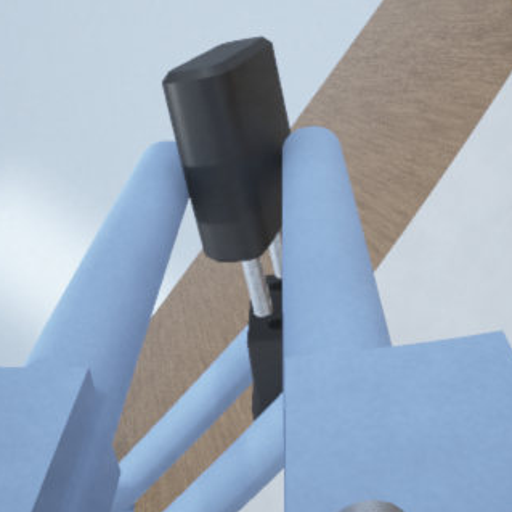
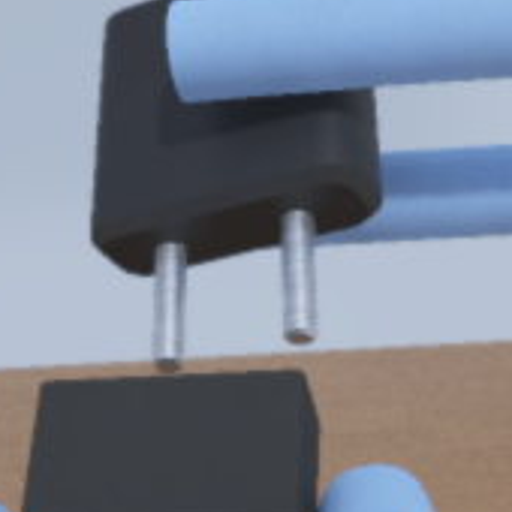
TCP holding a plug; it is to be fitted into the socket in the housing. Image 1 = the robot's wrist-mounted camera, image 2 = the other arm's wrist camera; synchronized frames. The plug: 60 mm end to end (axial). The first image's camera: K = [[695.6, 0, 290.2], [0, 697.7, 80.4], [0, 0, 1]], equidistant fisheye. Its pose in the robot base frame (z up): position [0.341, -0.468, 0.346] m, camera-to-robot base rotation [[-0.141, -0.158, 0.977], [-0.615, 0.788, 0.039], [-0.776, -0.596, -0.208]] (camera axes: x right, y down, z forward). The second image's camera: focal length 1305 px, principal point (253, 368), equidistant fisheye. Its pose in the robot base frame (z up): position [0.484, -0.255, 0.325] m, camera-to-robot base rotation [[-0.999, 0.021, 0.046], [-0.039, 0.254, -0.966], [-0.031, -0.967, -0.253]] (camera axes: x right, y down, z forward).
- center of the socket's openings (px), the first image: (277, 304)
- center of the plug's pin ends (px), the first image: (274, 293)
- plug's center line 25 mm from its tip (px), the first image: (252, 200)
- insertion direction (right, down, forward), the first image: [0.10, 0.97, 0.22]
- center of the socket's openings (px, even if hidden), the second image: (181, 402)
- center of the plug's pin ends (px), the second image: (232, 354)
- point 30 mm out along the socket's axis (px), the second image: (199, 215)
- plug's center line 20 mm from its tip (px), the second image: (232, 222)
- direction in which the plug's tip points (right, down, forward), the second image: [0.01, 0.90, -0.43]
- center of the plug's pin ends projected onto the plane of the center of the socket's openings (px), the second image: (229, 400)
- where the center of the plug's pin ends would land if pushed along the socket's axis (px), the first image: (277, 317)
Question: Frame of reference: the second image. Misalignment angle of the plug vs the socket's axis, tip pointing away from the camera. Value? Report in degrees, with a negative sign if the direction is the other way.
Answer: 5
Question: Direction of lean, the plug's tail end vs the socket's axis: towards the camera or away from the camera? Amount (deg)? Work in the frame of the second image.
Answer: 5° towards
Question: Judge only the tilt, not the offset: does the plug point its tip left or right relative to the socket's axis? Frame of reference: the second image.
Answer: right
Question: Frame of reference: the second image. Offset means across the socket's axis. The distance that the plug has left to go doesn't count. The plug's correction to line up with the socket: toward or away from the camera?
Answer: Away
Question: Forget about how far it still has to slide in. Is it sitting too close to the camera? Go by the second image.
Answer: Yes
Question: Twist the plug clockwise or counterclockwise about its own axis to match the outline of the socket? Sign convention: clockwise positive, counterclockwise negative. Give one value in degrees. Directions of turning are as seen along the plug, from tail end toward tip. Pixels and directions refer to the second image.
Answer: -14
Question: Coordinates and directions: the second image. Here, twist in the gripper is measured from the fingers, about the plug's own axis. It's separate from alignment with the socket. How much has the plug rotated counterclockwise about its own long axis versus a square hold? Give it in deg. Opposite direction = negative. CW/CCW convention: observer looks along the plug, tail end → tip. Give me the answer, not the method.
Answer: -14
